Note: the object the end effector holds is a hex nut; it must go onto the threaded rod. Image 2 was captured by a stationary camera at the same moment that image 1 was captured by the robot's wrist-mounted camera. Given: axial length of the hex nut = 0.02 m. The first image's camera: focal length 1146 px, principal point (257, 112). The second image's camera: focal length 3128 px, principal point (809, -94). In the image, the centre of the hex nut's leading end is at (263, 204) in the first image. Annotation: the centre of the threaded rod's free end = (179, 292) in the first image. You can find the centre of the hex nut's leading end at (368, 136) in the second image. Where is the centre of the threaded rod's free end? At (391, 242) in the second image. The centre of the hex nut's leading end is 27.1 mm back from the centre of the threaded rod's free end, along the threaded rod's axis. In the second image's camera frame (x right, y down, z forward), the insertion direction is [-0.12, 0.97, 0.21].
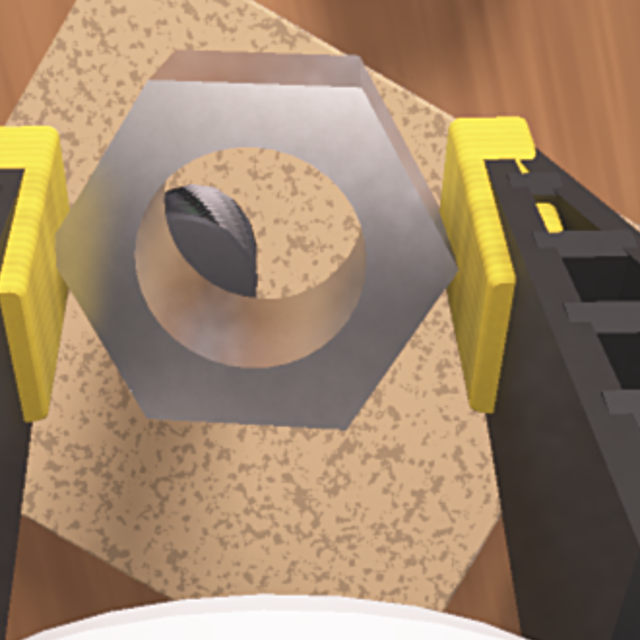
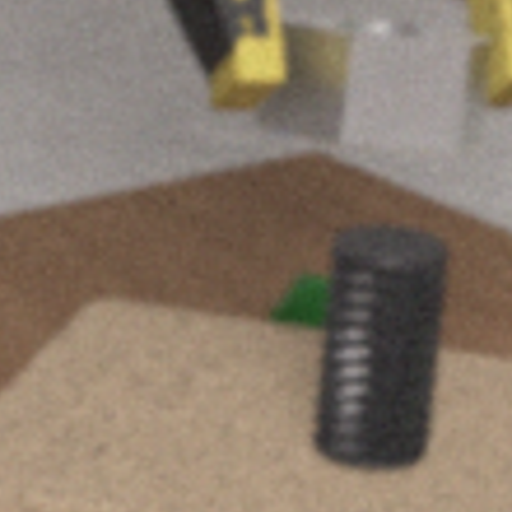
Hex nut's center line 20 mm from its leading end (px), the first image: (250, 258)
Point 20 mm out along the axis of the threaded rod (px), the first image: (169, 322)
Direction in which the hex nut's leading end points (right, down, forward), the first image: [0.08, -0.21, 0.97]
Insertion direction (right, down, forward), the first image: [-0.01, -0.04, 1.00]
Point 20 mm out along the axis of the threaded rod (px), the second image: (401, 145)
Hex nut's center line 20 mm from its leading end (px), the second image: (381, 30)
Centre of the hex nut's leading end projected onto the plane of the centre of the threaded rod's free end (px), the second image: (355, 273)
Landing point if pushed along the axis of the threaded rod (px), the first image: (260, 182)

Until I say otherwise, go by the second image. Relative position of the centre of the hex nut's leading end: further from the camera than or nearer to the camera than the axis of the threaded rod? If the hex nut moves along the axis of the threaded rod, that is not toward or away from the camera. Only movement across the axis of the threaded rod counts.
Nearer

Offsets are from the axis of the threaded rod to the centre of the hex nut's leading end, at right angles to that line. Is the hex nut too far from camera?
No

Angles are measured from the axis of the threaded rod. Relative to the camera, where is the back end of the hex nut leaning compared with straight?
Away from the camera

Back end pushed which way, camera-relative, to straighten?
Toward the camera.
